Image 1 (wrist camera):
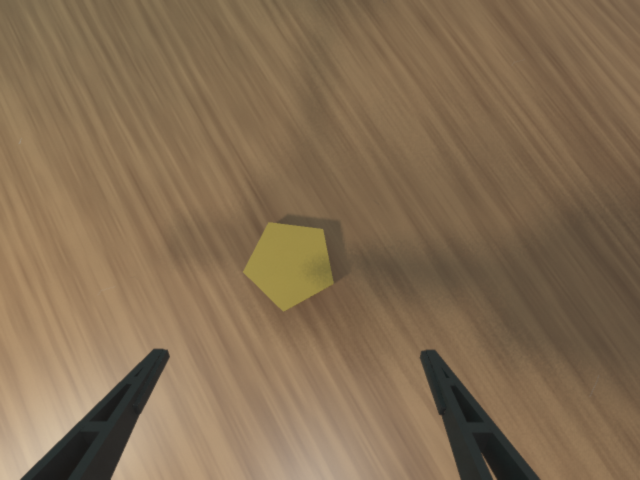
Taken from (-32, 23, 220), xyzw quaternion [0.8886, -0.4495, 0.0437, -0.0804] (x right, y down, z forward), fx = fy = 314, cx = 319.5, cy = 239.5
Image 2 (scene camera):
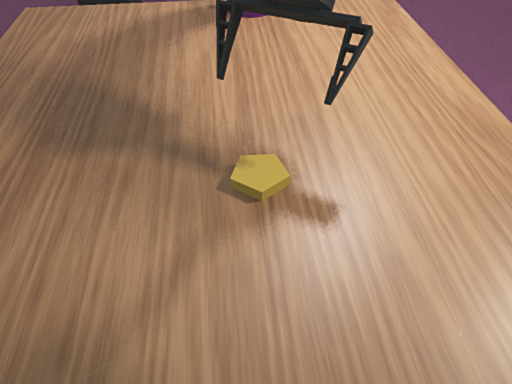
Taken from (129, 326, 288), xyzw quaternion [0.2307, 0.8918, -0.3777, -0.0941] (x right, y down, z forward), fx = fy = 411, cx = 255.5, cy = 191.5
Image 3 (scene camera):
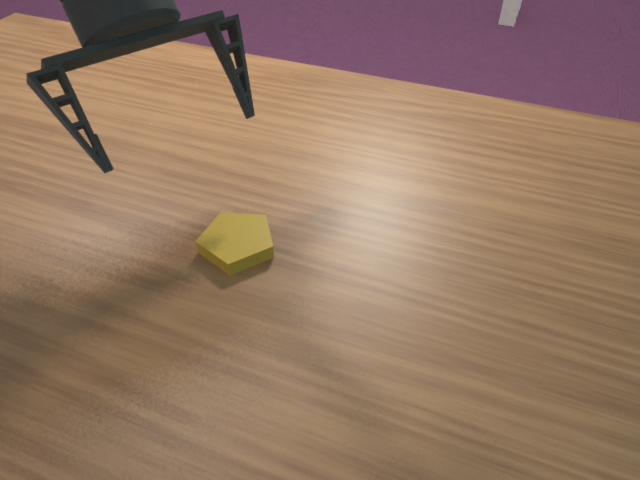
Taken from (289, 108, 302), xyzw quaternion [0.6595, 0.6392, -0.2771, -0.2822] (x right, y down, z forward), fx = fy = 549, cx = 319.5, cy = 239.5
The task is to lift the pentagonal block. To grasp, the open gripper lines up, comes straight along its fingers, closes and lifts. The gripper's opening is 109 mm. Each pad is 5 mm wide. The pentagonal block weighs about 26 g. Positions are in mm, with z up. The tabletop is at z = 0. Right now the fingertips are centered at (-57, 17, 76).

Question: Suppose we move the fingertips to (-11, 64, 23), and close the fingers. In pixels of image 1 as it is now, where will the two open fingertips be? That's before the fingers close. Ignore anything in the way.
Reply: (201, 231) and (372, 232)

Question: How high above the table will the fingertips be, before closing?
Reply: 23 mm

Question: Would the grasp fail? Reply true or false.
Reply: true

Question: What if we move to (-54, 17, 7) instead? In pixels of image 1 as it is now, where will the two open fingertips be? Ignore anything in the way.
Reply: (222, 329) and (389, 330)

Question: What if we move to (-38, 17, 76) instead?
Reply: (198, 314) and (444, 315)
